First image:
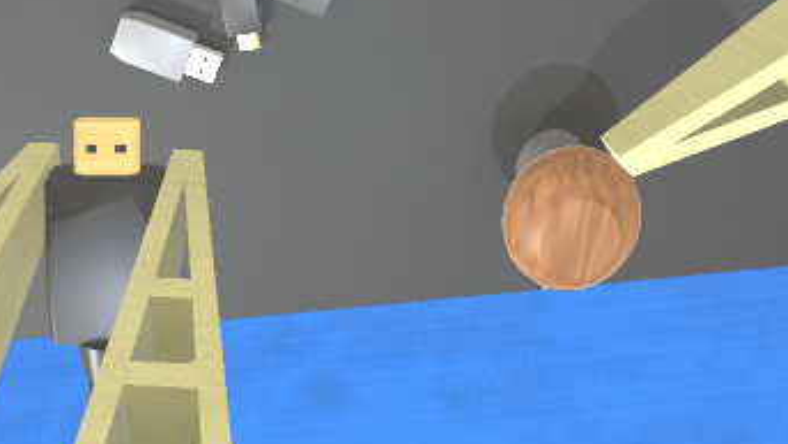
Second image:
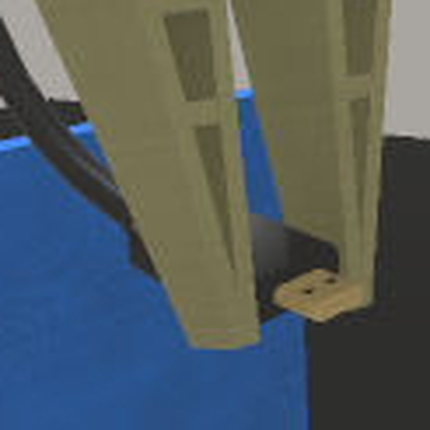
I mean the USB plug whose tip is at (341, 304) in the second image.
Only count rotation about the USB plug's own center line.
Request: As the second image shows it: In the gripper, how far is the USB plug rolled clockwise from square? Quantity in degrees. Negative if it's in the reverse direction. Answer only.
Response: -7.2
